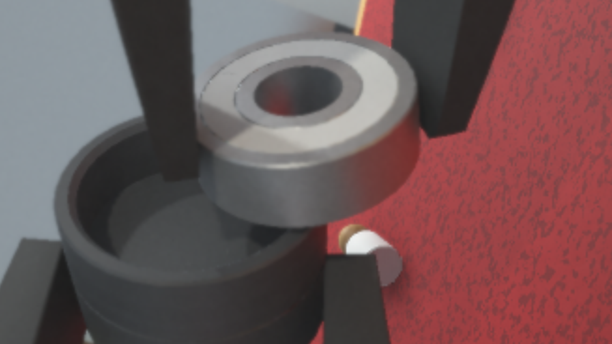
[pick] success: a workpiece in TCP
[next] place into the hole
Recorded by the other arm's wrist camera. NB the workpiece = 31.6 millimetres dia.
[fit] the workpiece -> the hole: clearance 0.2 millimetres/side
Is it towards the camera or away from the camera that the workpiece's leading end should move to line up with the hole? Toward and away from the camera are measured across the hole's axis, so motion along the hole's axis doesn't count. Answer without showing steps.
Towards
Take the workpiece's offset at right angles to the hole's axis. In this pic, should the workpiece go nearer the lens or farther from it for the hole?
Nearer
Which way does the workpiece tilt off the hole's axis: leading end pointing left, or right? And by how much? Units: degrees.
Right, 7 deg
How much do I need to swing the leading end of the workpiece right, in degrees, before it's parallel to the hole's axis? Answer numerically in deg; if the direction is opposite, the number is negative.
-7
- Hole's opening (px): [188, 182]
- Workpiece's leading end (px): [307, 148]
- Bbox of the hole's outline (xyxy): [74, 116, 305, 265]
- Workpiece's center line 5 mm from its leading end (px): [302, 119]
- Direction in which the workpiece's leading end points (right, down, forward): [0.10, 0.86, 0.50]
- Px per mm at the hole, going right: 7.2
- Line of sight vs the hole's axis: 51 deg
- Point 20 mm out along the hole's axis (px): [174, 57]
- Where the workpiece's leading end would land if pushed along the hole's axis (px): [307, 161]
